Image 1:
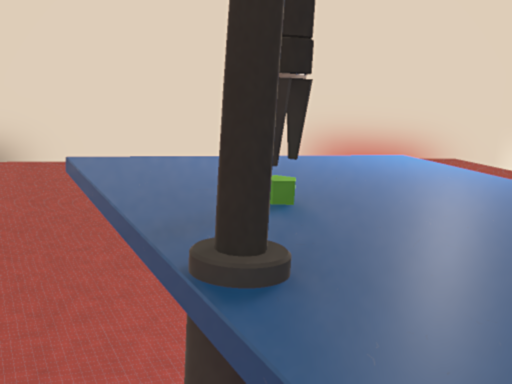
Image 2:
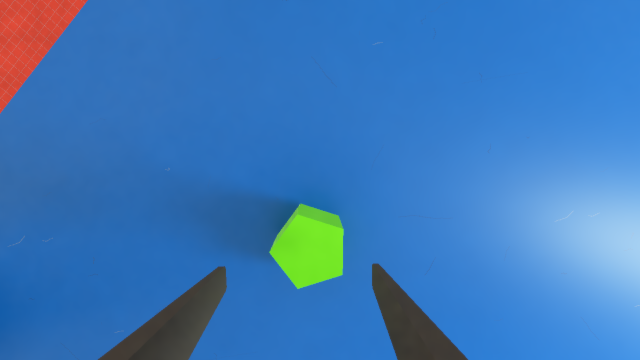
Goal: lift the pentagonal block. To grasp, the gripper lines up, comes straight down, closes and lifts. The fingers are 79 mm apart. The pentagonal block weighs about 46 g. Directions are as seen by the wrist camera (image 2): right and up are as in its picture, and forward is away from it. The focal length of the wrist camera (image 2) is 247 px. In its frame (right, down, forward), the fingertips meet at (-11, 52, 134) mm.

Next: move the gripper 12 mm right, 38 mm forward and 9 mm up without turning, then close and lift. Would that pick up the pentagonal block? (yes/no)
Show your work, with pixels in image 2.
Open fingertips: (264, 243) and (378, 241)
Their height above the table: 17 mm
Way in: clear.
The fingers overlap it by 16 mm from their tips.
Width at the pads: 46 mm
Once gripped, the pads press on it head-on.
Weight: about 46 g
Center of mass: (310, 242), 2 mm horizontally from the middle of where it's gripped
The pads can hold that.
Answer: yes

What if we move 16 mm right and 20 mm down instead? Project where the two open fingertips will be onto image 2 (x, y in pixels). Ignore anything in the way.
(255, 314) and (401, 311)

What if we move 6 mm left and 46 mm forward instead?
(241, 252) and (350, 250)

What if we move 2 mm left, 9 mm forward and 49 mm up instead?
(228, 186) and (365, 184)

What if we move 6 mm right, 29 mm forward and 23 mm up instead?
(251, 224) and (371, 222)
